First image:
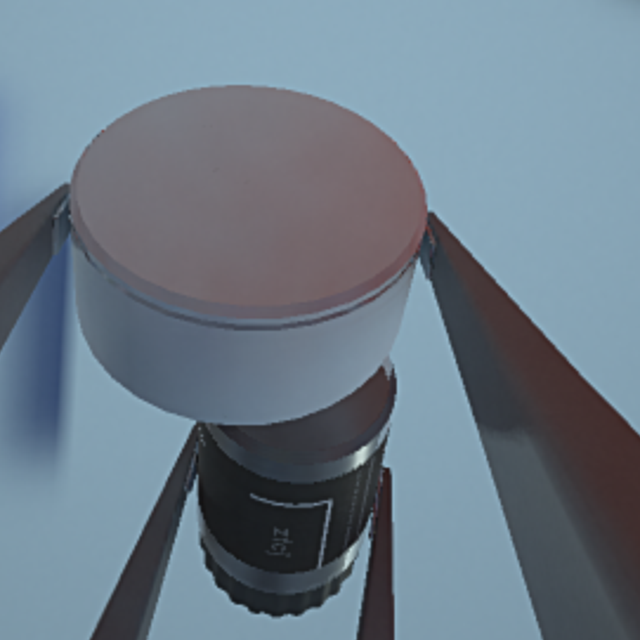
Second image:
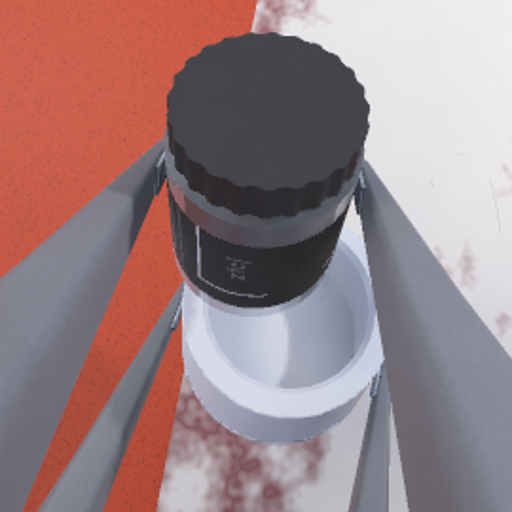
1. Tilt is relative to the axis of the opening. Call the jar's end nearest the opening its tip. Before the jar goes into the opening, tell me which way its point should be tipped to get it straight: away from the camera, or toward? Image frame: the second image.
Toward
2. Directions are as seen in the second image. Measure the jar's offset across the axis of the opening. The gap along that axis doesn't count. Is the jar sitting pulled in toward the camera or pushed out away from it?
Pushed out away from the camera, 1.7 mm.
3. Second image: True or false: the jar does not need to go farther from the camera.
True
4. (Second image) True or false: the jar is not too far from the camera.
False
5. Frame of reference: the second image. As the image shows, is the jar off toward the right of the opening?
No
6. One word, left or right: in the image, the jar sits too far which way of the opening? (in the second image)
left
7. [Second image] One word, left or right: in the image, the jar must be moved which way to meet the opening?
right
